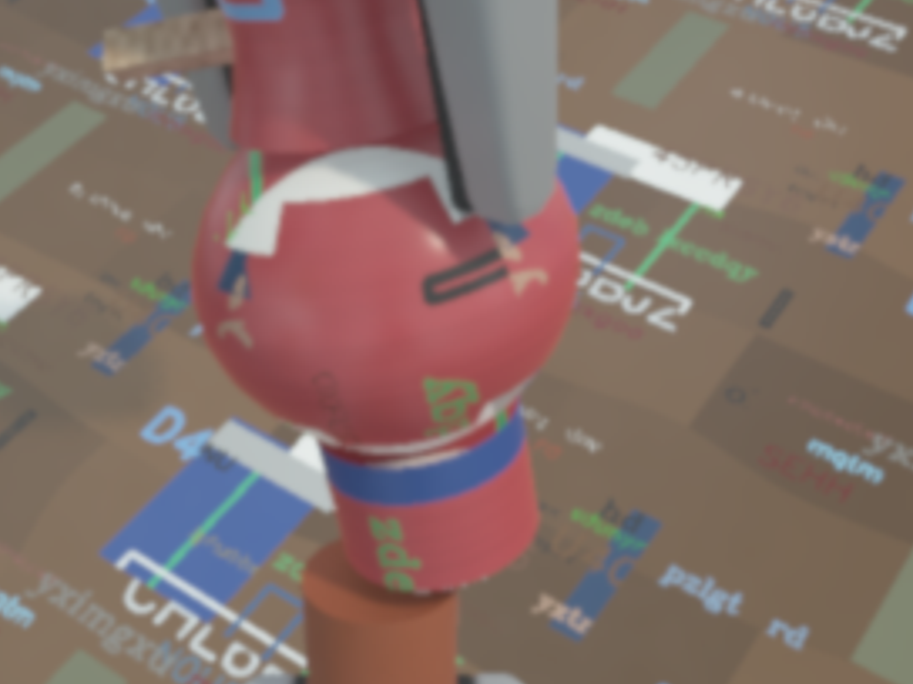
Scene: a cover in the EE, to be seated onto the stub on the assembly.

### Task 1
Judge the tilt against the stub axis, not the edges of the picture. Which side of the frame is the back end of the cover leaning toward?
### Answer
Left
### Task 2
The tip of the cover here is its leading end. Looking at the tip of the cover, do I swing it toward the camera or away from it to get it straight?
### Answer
Toward
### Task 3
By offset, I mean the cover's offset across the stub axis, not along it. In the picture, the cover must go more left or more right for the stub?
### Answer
More left
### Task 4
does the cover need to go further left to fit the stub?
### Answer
yes
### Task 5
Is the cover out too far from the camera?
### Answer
Yes
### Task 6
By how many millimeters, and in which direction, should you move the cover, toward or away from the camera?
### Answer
2.2 mm toward the camera
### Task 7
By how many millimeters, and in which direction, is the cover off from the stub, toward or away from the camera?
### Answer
2.2 mm away from the camera
